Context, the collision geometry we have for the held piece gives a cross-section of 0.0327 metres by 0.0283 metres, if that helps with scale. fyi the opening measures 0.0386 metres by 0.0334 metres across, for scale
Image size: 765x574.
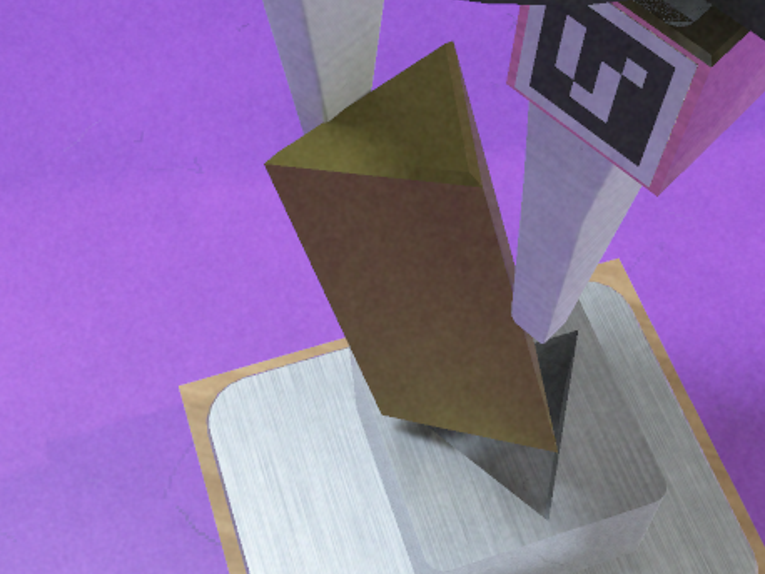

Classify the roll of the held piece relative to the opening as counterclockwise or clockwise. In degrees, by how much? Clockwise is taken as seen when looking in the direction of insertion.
Counterclockwise, 18.2 degrees

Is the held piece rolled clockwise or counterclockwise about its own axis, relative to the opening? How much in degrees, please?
Counterclockwise, 18.2 degrees

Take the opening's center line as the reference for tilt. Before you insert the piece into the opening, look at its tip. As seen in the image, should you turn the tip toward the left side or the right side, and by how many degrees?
The left side, 15.9 degrees

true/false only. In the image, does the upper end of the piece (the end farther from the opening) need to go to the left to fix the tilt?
false

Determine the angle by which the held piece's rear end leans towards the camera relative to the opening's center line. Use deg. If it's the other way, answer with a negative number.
-9.6

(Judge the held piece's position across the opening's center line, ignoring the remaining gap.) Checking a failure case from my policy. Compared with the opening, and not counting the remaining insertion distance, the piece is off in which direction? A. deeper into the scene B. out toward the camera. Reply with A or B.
B

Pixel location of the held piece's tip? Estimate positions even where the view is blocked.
[489, 393]

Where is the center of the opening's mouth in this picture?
[502, 410]

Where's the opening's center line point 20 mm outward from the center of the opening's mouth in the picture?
[509, 355]

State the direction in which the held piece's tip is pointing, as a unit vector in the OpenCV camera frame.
[0.24, 0.62, 0.75]

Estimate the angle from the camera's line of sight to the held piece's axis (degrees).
40.2 degrees

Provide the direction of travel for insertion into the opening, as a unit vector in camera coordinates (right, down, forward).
[-0.02, 0.47, 0.88]

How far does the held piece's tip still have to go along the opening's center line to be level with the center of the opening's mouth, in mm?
8.3 mm

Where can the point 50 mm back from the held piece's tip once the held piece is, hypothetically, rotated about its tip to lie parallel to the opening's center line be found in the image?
[507, 219]

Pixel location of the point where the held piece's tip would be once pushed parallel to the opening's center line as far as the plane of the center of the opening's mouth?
[486, 415]

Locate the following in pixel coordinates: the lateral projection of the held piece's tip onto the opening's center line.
[505, 389]
